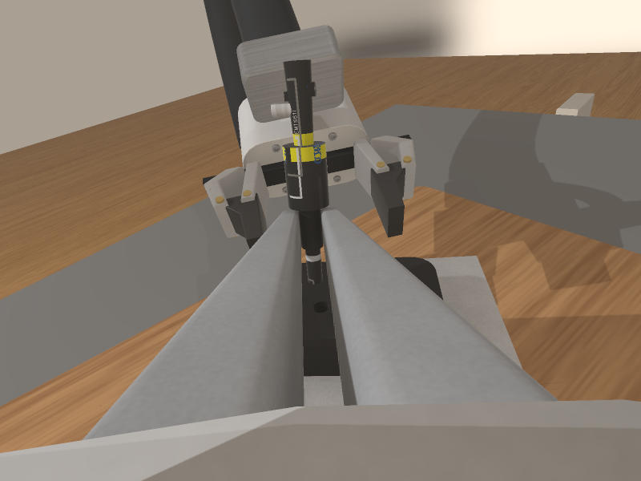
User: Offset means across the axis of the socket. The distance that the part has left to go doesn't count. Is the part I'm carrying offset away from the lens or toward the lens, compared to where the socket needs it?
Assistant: It's offset away from the lens.
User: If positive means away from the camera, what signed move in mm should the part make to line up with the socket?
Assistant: -2 mm
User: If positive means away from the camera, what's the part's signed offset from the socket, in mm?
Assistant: +2 mm
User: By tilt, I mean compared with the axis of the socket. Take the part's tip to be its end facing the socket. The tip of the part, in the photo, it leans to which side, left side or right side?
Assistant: left
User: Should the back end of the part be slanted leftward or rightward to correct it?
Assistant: It should be slanted leftward.
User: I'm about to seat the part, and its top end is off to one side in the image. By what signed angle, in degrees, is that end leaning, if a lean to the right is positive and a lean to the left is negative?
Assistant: 5°
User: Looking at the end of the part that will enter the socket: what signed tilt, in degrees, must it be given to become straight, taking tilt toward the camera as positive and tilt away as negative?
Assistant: -10°
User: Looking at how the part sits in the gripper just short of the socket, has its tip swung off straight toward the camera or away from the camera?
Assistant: Its tip has swung 10° toward the camera.
